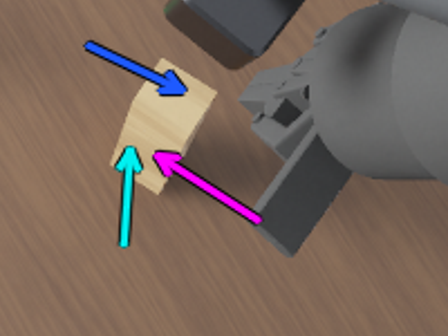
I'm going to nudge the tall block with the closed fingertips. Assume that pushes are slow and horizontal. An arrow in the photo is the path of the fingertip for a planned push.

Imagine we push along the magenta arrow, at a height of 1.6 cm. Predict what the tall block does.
It slides along with almost no turn.
